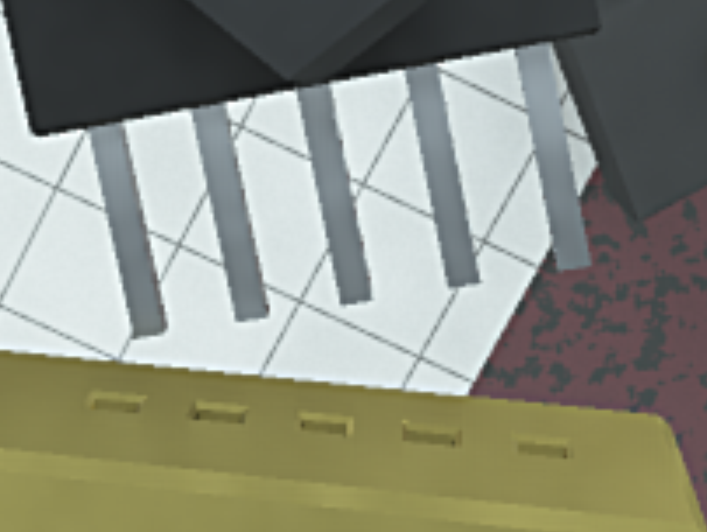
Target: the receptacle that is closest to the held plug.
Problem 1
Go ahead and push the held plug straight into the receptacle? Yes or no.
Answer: No. Swing the held plug's tail end 14.9 deg right, pivoting on its leading end. Move the held plug 0.0012 m left and 0.0011 m to the near side. Then slide it straight in.
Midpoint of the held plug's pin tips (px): [357, 299]
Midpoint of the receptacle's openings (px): [324, 423]
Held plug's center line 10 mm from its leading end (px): [315, 97]
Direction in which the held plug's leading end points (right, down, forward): [0.22, 0.97, 0.11]
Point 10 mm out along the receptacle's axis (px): [337, 219]
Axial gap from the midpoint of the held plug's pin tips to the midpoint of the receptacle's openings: 0.0059 m
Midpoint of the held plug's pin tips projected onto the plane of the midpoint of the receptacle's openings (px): [349, 418]
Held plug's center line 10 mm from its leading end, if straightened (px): [370, 93]
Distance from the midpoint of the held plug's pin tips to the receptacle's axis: 0.0016 m
